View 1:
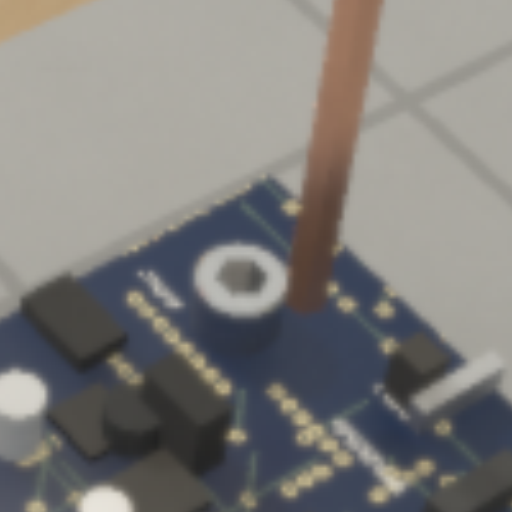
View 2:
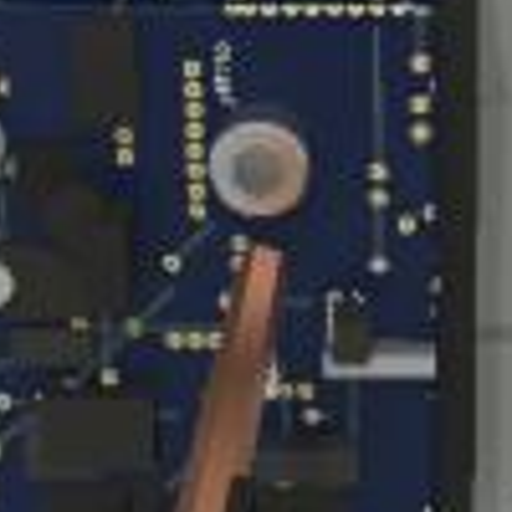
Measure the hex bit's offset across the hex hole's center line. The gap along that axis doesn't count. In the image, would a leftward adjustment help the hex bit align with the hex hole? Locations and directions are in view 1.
Yes
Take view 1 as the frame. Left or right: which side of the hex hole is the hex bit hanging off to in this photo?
right
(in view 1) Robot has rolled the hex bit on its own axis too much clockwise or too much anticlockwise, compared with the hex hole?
anticlockwise
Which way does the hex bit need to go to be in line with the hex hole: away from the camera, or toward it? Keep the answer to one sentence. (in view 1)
It needs to go away from the camera.
